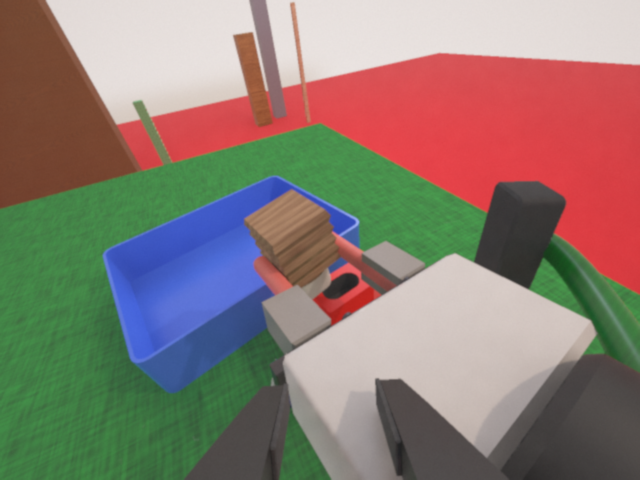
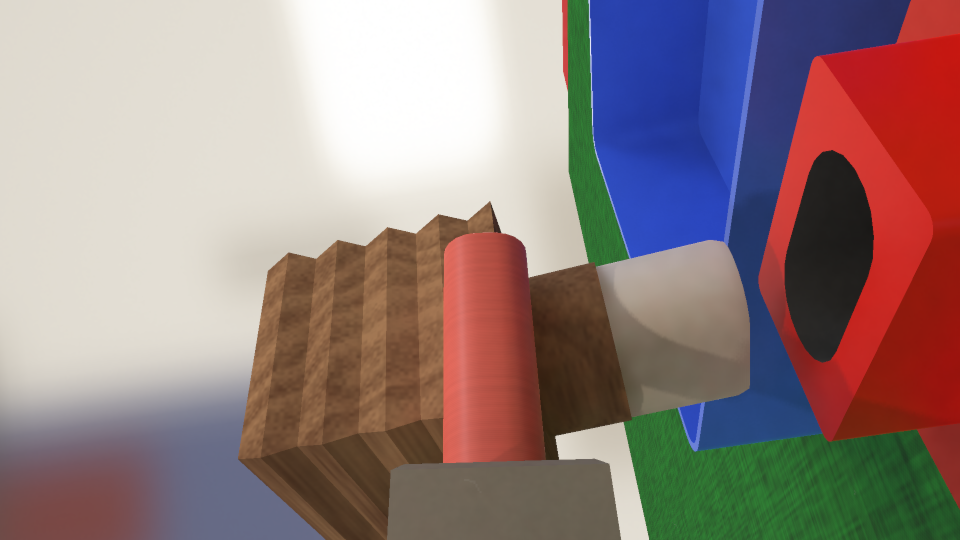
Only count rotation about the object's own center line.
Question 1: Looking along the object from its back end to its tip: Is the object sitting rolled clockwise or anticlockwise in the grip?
anticlockwise
